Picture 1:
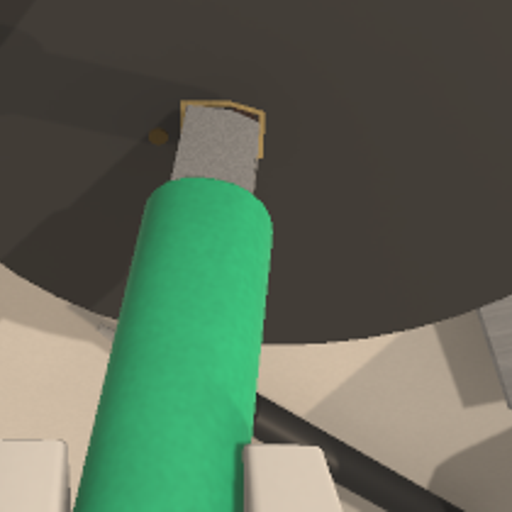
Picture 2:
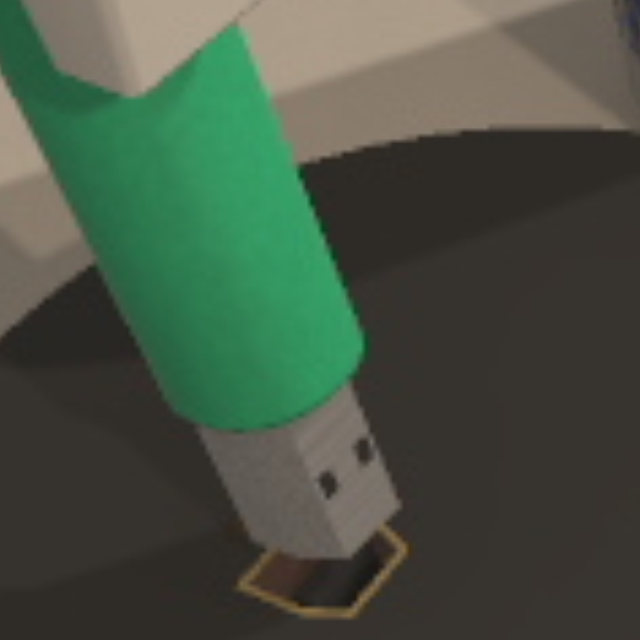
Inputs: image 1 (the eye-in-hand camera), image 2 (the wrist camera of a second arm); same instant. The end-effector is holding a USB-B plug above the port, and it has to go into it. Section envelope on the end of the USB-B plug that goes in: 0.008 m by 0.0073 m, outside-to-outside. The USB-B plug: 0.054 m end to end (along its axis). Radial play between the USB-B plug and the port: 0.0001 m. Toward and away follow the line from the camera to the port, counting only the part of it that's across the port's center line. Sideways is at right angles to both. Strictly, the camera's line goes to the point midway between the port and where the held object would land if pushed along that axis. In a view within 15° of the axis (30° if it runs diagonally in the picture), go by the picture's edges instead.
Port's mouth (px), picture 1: (221, 134)
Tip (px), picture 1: (222, 138)
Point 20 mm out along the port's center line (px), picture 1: (231, 297)
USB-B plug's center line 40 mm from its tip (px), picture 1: (160, 503)
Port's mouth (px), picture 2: (328, 561)
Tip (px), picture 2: (334, 522)
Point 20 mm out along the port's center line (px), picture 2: (235, 341)
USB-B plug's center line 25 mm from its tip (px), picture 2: (183, 187)
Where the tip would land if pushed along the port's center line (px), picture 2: (343, 543)
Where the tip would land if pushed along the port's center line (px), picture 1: (221, 122)

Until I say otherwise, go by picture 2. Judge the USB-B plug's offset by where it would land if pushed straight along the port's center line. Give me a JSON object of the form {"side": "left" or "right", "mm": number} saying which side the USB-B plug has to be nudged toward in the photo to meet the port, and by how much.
{"side": "left", "mm": 1.3}

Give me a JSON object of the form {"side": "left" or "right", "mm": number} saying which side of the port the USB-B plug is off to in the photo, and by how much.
{"side": "right", "mm": 1.3}

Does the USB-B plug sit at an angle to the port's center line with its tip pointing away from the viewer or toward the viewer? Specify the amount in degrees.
Toward, 10°

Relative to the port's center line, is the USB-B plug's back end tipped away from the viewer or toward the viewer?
Away

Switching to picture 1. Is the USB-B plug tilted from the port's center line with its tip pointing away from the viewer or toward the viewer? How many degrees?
Away, 5°

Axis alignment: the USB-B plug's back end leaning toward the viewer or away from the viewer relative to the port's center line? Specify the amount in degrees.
Toward, 5°
